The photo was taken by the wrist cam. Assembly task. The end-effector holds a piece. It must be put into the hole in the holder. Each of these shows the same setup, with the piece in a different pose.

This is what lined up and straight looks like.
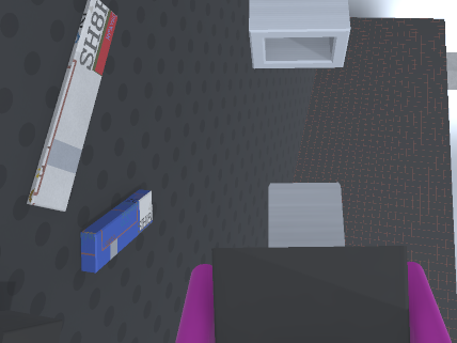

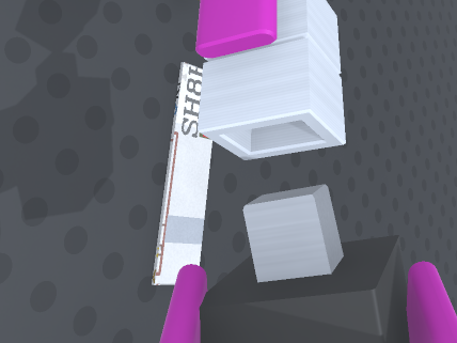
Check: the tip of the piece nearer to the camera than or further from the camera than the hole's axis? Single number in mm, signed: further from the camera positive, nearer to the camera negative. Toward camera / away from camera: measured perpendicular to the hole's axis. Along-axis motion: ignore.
4.7

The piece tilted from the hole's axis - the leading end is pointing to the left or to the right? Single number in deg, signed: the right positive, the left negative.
-12.5

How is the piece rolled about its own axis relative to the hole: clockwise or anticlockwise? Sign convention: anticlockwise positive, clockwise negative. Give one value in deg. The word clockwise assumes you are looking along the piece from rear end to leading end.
-2.6

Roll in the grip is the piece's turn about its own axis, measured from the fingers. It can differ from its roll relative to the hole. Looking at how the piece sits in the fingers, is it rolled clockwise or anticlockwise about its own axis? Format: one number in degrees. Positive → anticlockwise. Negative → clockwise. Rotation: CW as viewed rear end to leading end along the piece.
20.1

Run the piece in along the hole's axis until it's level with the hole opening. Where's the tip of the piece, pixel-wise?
(285, 148)

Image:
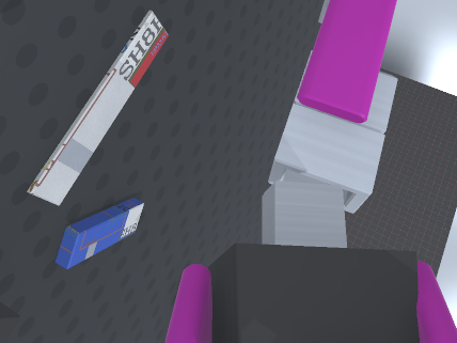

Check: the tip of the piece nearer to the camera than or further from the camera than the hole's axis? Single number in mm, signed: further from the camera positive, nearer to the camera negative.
-15.5

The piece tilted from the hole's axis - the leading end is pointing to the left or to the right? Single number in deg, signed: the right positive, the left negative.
-18.7

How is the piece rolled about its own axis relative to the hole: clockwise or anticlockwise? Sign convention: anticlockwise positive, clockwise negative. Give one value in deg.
-10.7

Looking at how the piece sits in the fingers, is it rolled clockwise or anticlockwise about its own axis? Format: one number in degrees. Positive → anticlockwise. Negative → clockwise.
-16.7

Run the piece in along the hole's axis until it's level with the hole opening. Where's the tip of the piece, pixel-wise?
(310, 160)

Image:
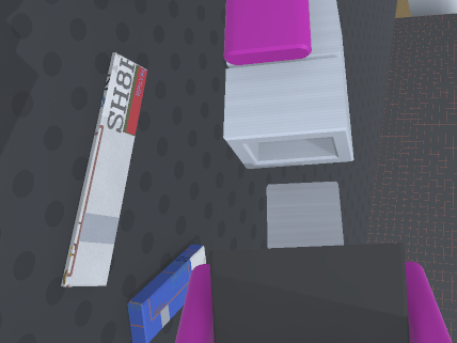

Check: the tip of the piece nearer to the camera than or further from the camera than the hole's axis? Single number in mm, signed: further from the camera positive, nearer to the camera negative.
8.9

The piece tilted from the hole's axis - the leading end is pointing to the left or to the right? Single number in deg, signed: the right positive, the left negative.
-0.9

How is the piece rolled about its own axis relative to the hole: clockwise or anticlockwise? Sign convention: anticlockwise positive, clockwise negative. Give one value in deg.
-7.7

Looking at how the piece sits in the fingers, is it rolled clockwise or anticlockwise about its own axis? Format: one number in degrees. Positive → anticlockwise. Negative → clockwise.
2.2

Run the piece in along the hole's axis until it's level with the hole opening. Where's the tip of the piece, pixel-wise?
(301, 166)

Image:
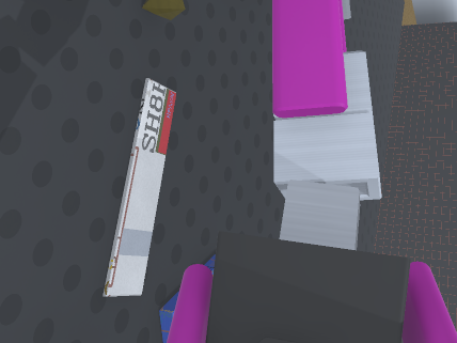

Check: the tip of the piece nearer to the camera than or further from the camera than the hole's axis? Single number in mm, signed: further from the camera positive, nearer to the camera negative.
-12.0

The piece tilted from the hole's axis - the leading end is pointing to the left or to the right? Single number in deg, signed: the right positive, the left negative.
9.8

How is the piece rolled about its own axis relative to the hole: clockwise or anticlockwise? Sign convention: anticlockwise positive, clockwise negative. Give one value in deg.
-2.5

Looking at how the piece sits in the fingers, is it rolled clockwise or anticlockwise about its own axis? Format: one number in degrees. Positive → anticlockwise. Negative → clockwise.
7.5

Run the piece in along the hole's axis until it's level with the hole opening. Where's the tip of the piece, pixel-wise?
(324, 175)

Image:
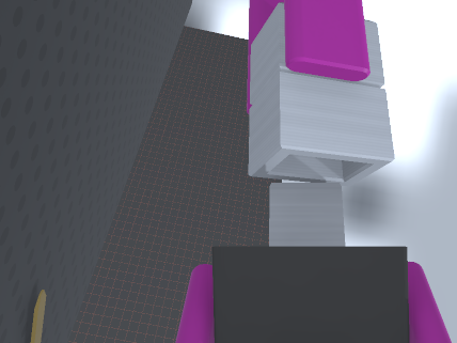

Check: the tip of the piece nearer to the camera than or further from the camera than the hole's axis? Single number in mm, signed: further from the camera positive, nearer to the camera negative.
7.9

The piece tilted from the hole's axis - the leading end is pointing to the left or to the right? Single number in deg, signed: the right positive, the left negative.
0.6

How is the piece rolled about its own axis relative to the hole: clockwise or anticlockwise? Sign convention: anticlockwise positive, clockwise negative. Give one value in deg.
21.1

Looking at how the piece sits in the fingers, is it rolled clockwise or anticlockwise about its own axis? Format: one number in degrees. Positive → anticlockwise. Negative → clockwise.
0.0

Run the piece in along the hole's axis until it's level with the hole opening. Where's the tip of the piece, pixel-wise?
(304, 182)

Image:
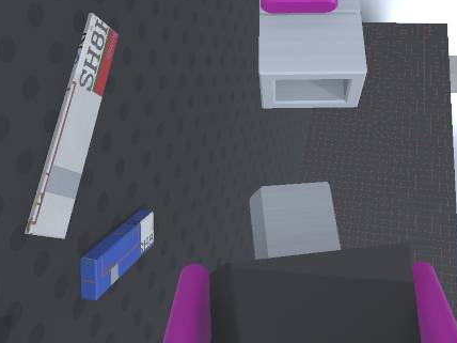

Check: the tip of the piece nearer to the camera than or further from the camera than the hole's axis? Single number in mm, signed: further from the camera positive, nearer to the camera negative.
-0.3

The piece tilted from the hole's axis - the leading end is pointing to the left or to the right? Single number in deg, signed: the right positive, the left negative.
-6.7

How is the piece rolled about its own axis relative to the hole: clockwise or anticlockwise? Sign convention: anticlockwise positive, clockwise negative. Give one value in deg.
-16.3

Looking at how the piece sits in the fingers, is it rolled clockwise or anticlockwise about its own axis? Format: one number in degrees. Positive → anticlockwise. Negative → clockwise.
-16.6

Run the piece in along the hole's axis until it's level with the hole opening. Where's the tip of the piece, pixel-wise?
(286, 92)

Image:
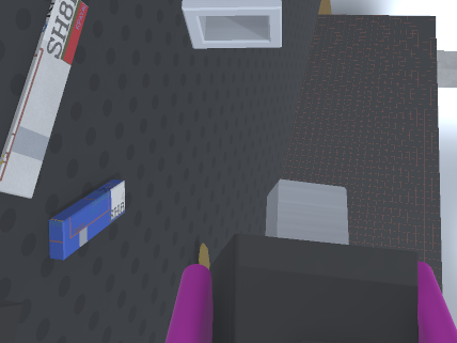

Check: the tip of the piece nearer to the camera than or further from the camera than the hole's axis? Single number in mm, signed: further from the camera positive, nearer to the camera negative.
1.7

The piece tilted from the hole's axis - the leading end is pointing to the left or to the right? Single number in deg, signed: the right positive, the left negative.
2.4

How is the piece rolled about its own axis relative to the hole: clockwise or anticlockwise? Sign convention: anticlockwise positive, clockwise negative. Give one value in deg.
-15.2

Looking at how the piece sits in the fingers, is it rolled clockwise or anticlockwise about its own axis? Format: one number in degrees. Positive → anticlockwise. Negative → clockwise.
-15.2

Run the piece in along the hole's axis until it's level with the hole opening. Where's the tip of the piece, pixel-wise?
(299, 34)
